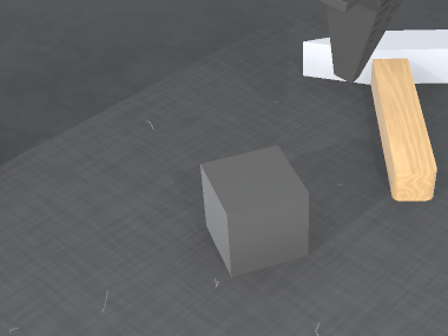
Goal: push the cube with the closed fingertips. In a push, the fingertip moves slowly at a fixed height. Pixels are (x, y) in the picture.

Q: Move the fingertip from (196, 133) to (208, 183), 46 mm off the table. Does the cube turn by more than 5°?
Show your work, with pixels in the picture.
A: In the picture, it goes mostly down.
The center of mass is at (254, 210). Projected to the push's height, it's at (253, 186).
The push's line passes left of the center of mass.
Pushing down, left of the center of mass, turns it counterclockwise.
Answer: Yes.
